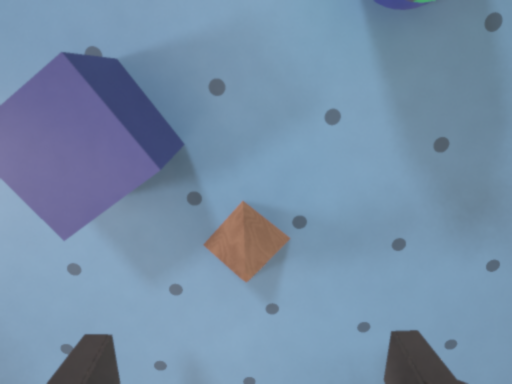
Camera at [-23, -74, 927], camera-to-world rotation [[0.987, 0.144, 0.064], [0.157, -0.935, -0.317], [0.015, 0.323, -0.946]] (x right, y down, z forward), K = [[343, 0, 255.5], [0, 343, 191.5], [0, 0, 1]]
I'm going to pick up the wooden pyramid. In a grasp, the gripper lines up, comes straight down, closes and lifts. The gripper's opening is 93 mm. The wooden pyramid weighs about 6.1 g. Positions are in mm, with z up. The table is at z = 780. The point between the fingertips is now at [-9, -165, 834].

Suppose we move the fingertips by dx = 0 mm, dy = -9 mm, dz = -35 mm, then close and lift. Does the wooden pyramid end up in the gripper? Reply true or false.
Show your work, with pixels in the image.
Open fingertips: [145, 313] and [352, 311]
Their height above the table: 19 mm
Way in: clear.
Between the pads: nothing. They close 6 mm to the side of it.
Answer: false
